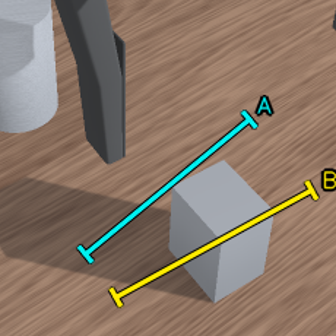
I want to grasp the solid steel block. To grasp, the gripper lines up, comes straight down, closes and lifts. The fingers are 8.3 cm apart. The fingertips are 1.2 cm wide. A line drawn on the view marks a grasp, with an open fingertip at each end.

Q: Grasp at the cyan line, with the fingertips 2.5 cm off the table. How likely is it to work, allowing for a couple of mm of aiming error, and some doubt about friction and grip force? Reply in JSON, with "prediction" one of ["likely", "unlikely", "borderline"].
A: {"prediction": "unlikely"}
